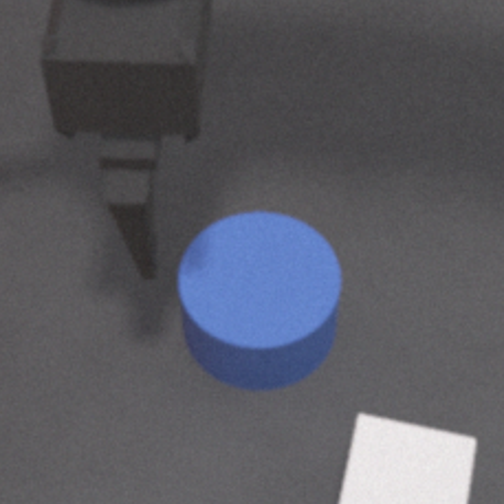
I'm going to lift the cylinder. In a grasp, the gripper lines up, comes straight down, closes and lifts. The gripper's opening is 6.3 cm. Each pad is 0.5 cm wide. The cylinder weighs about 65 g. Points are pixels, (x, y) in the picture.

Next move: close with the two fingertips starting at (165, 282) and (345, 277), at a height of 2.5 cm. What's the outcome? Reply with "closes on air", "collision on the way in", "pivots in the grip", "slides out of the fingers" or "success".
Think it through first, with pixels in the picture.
Way in: clear.
The fingers overlap it by 0.4 cm from their tips.
Width at the pads: 5.5 cm
Once gripped, the pads press on it head-on.
Weight: about 65 g
Center of mass: (259, 300), 0.2 cm horizontally from the middle of where it's gripped
The pads can hold that.
Answer: success
